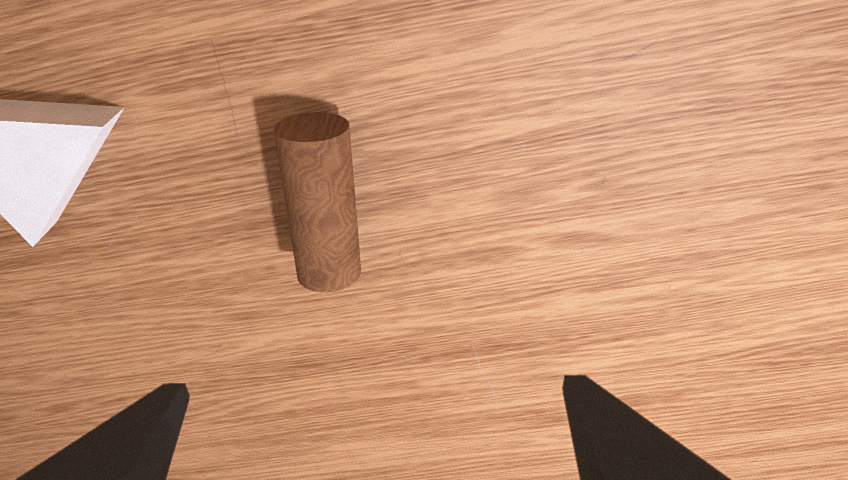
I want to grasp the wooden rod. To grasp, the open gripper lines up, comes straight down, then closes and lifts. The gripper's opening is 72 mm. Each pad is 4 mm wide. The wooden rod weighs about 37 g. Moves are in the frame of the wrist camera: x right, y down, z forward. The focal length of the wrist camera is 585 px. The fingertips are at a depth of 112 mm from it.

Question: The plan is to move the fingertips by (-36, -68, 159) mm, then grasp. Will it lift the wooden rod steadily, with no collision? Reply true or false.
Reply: true

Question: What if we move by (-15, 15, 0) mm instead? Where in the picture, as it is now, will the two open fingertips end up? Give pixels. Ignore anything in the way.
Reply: (110, 464) and (486, 457)

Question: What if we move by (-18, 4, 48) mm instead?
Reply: (193, 359) and (455, 354)
